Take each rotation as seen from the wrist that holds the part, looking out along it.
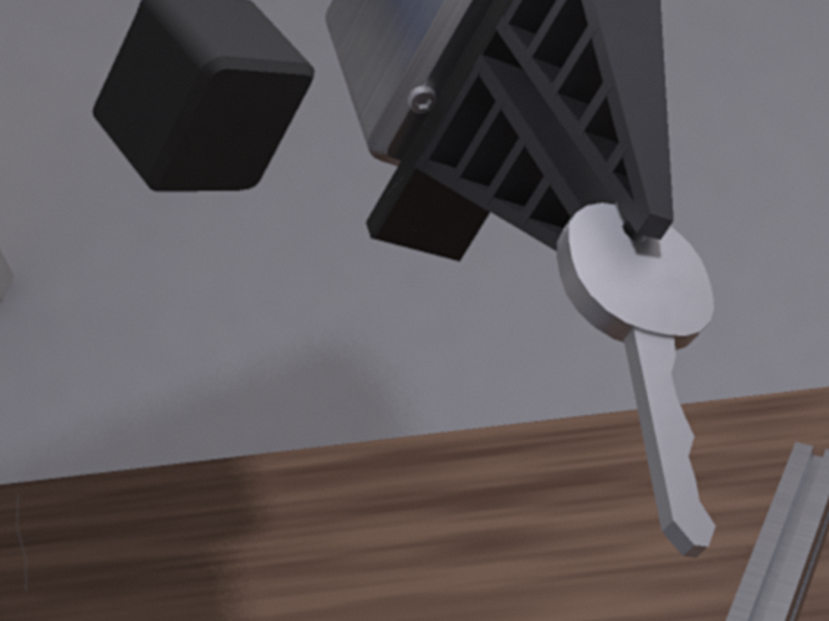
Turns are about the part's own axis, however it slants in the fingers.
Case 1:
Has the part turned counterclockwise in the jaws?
No
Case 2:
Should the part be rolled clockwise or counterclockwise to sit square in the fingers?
Counterclockwise
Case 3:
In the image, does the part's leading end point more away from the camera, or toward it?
Toward
